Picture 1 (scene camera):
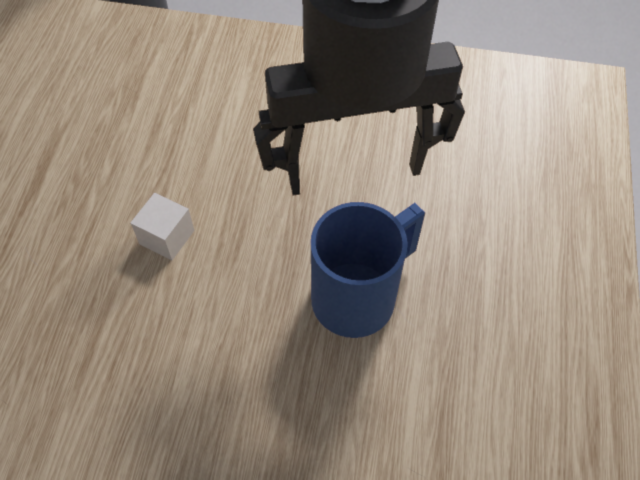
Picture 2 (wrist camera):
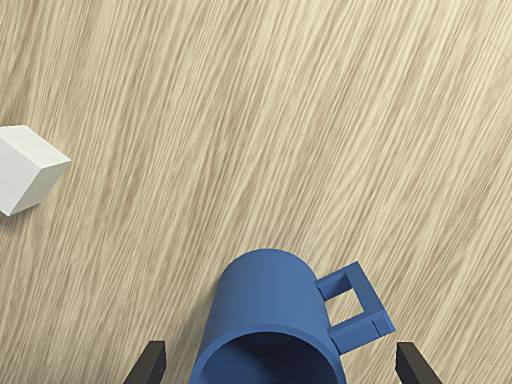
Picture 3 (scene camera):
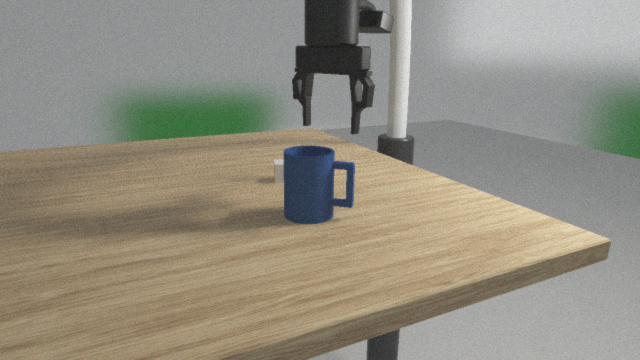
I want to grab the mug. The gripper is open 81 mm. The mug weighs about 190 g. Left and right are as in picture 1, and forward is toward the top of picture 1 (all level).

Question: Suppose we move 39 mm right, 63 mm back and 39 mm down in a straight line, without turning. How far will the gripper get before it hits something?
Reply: About 63 mm
